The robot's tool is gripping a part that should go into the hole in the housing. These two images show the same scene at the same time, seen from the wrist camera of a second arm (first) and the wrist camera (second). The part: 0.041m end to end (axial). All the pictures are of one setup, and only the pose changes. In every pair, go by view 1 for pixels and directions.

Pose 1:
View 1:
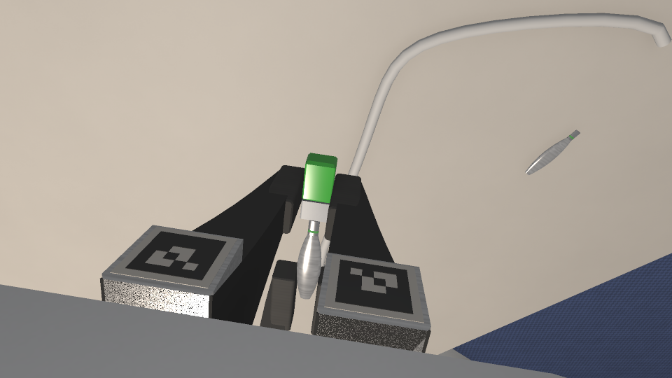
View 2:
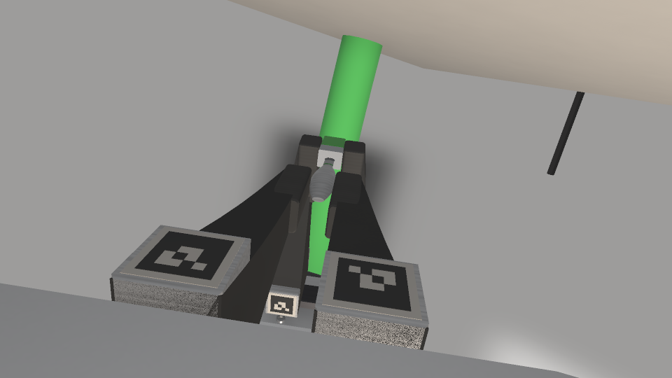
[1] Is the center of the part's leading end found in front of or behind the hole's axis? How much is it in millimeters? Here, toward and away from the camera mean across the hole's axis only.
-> 0.0 mm
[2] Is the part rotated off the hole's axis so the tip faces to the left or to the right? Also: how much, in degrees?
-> 0.0 degrees
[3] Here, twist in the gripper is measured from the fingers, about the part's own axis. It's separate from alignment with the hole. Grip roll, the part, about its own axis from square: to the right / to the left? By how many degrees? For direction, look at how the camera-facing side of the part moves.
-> 0.0 degrees
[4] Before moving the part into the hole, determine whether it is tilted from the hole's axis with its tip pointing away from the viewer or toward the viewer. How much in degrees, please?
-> 0.0 degrees
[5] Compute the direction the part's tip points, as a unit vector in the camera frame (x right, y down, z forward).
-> [0.12, -0.85, -0.51]

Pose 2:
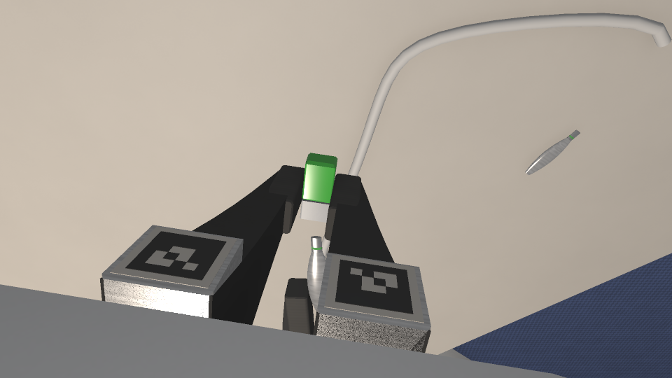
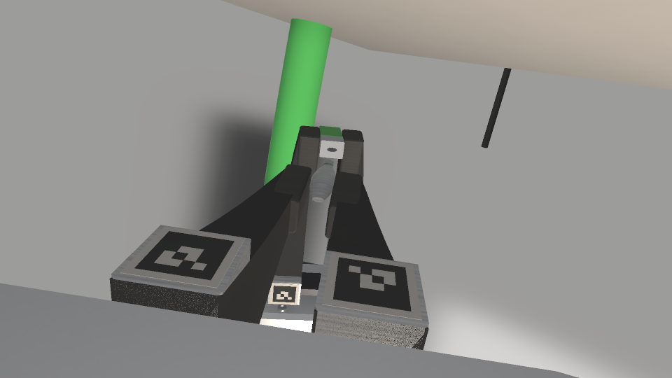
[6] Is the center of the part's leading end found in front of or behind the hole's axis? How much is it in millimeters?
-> 2.8 mm in front
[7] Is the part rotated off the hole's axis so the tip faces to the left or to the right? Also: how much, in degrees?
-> 8.9 degrees left
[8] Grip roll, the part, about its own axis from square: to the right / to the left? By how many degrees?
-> 0.0 degrees
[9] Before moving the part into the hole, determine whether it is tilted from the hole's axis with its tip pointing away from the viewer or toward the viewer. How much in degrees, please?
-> 0.8 degrees toward
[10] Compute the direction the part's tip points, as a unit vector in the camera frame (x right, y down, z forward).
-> [-0.03, -0.86, -0.52]

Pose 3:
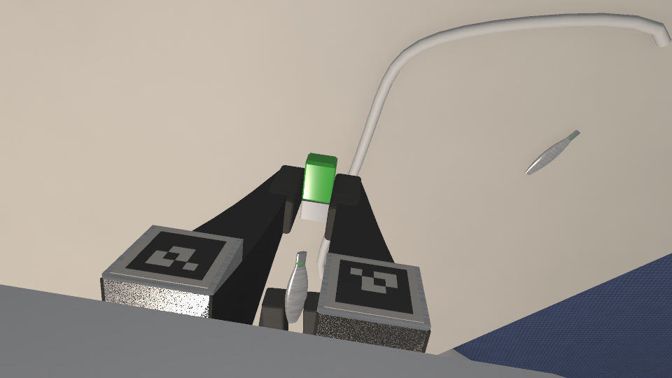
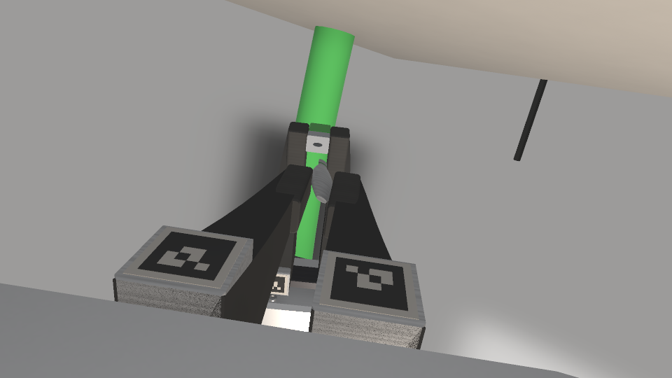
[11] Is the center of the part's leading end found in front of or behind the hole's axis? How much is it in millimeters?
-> 1.5 mm in front
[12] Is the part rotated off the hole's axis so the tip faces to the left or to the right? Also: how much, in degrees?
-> 1.1 degrees right
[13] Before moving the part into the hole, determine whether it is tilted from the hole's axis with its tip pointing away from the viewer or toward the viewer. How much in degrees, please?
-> 1.7 degrees toward
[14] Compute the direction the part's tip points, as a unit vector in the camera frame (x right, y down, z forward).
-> [0.14, -0.84, -0.53]

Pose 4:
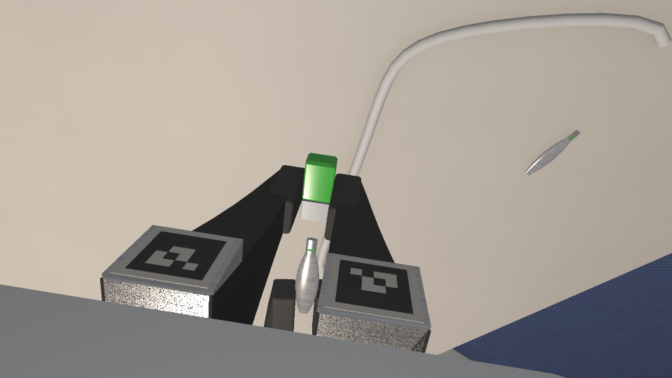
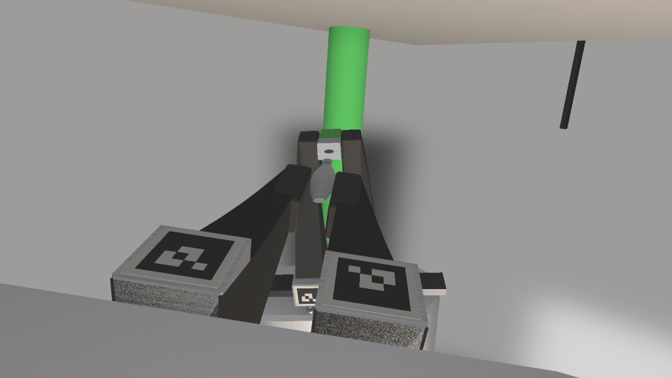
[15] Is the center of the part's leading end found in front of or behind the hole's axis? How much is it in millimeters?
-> 0.0 mm
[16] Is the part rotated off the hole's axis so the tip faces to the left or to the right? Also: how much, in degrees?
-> 0.1 degrees left
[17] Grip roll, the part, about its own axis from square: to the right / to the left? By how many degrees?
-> 9.5 degrees left
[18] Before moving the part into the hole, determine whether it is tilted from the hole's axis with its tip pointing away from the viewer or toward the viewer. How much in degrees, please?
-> 0.4 degrees toward
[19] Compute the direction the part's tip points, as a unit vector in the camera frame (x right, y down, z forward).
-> [0.12, -0.85, -0.51]

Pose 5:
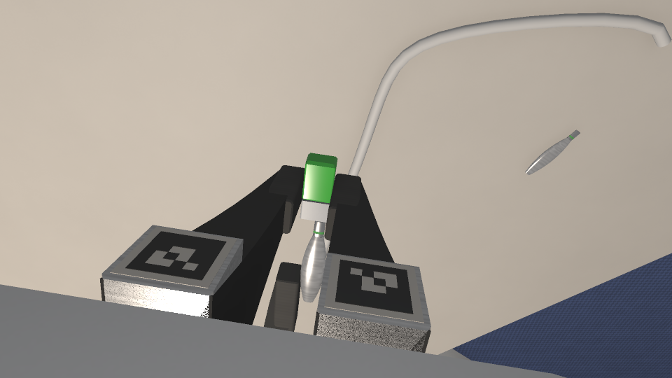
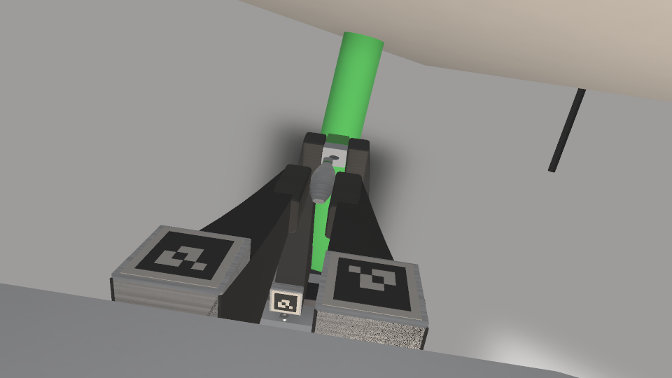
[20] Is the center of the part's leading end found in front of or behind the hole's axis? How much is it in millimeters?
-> 0.1 mm in front
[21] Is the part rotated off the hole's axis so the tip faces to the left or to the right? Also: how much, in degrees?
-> 1.1 degrees right
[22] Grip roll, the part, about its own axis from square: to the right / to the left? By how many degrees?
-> 0.0 degrees
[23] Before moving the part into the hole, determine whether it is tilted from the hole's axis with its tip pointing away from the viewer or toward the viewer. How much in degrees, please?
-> 2.3 degrees away
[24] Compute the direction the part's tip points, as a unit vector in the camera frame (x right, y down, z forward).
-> [0.15, -0.87, -0.47]
